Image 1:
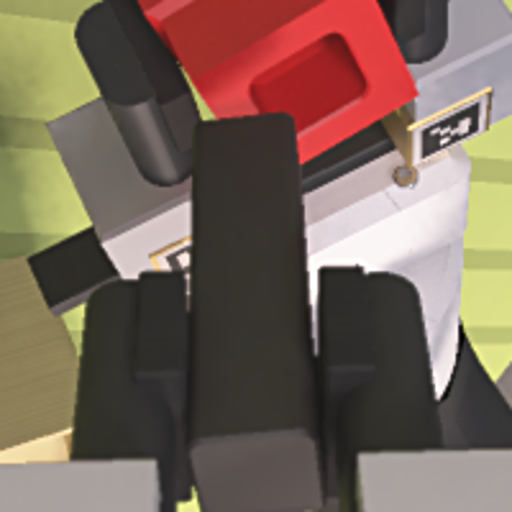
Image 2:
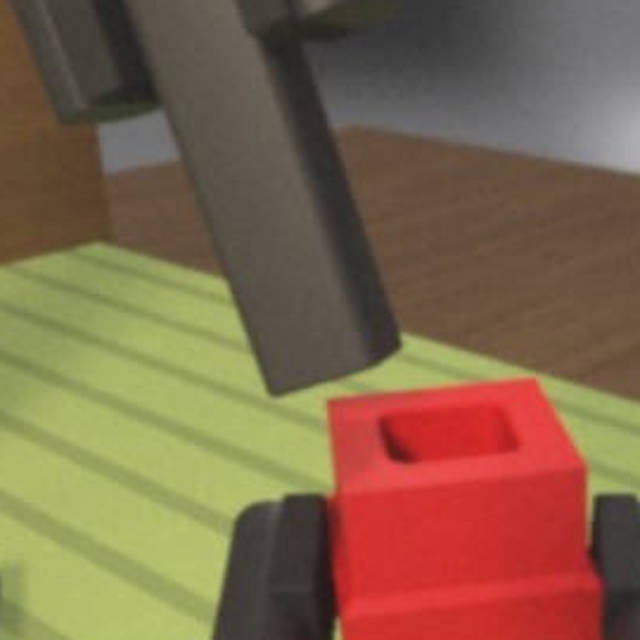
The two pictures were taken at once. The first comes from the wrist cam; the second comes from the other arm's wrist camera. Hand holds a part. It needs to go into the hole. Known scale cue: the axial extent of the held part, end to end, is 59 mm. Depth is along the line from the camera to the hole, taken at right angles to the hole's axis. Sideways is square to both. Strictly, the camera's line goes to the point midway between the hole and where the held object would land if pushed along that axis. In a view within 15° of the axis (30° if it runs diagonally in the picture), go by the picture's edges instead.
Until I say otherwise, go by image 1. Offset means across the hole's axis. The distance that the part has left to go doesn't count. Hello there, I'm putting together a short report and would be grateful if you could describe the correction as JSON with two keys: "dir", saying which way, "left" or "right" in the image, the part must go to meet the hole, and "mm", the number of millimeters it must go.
{"dir": "right", "mm": 12.3}

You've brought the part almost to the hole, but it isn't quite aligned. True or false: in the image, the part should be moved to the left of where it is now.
False

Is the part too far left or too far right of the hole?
left

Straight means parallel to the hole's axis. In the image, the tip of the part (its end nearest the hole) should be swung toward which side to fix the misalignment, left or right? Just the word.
left

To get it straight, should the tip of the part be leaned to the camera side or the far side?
Lean it 15.9° to the camera side.

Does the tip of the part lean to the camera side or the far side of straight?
It leans to the far side, by 15.9°.

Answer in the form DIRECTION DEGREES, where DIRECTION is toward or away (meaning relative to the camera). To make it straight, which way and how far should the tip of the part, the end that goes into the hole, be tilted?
toward 15.9

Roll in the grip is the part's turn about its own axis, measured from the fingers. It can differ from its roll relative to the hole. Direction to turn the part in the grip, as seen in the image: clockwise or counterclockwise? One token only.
clockwise

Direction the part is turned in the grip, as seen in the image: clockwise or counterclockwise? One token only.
counterclockwise

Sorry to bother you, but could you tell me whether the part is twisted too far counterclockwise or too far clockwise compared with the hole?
Clockwise

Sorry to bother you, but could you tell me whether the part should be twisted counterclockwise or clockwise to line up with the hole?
Counterclockwise

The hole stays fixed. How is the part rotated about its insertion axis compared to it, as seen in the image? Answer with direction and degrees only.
clockwise 18.3 degrees
